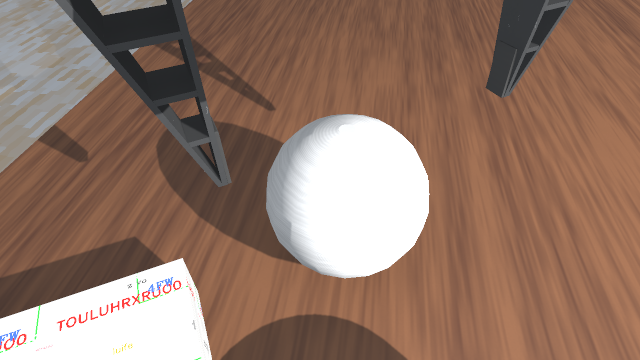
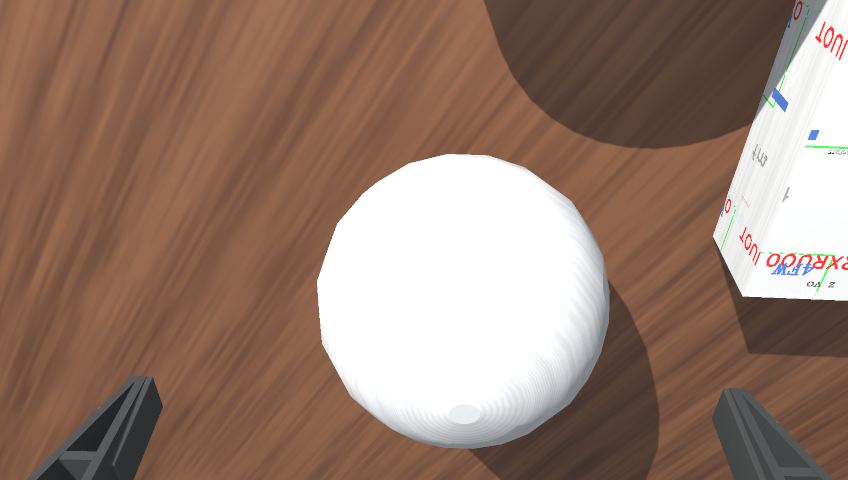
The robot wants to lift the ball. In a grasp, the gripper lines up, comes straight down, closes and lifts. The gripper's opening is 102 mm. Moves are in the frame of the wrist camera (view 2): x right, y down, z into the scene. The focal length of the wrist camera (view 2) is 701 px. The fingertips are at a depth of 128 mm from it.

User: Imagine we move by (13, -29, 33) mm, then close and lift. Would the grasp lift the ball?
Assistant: Yes.

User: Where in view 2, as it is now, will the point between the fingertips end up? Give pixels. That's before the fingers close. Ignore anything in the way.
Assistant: (491, 238)
